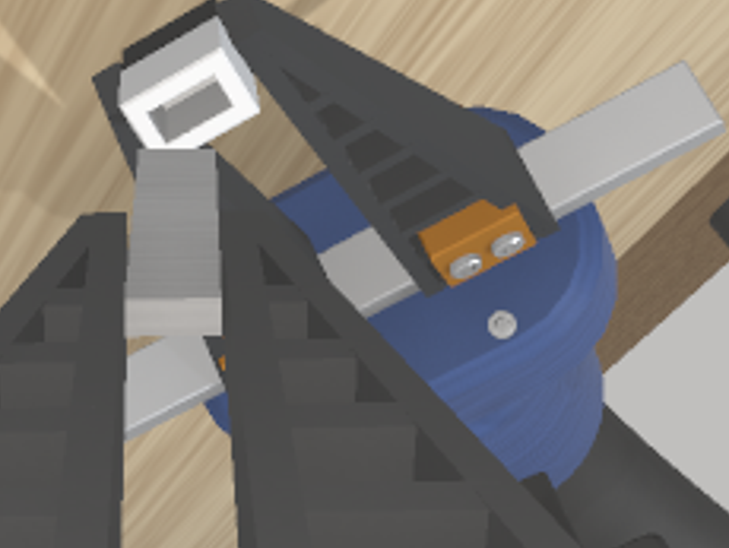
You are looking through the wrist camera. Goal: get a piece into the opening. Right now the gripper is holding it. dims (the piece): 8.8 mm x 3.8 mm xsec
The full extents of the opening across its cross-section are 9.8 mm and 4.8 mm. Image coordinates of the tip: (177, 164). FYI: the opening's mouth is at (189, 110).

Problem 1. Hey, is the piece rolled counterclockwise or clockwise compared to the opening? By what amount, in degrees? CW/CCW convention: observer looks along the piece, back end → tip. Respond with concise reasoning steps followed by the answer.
Across its tip, its midline runs from (139, 164) to (215, 163)
Matched to the opening, that would run from (144, 182) to (210, 145)
So it's rolled about 30° clockwise
So: clockwise, 30°
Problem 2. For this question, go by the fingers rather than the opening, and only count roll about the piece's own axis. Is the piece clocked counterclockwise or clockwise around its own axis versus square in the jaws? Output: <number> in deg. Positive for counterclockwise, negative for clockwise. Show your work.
Across its tip, its midline runs from (139, 164) to (215, 163)
Square in the fingers, that would run from (139, 164) to (215, 163)
So it's rolled about 0°
So: 0
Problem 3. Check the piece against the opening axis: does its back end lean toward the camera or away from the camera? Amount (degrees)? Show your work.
If it were straight, the piece would be seen about 22° from end-on
It's seen about 20° from end-on
Its back end leans 22 - 20 = 2° toward the camera, so its tip points away from the camera
So: toward, 2°
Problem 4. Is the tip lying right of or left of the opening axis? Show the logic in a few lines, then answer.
Tip at (177, 164), opening at (189, 110)
Gap along the axis ≈ 17.3 mm
Pushed straight in, it lands at (175, 112)
Its miss has a component of 14.2 px left
Scale that way ≈ 7.95 px/mm
Offset = 14.2 / 7.95 = 1.8 mm
So: left
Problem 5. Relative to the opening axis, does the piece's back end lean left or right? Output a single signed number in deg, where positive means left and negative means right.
1
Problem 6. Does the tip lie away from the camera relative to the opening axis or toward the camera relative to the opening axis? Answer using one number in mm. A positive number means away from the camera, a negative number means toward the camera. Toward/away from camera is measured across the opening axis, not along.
0.2
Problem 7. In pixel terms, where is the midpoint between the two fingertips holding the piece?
(173, 244)
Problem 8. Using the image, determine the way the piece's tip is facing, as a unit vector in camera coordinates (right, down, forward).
[0.02, -0.42, 0.91]
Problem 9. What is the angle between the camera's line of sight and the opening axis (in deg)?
20°
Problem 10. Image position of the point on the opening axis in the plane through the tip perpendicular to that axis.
(192, 161)
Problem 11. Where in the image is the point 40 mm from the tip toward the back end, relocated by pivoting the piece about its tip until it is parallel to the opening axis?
(182, 326)
